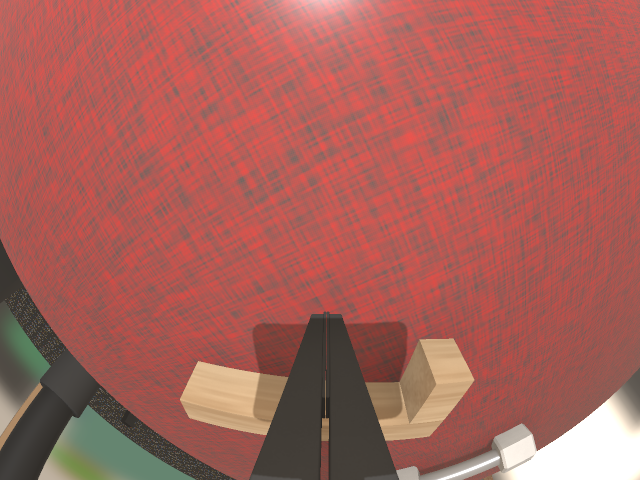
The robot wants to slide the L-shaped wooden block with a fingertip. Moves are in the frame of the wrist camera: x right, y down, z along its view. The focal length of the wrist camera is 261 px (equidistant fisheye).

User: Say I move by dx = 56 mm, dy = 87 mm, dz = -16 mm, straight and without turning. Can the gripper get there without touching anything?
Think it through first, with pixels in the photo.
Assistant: Path of the gripper's tip: (326, 324) to (425, 466)
Height above the table: 10 mm to 57 mm
Nothing is in the way.
Answer: Yes
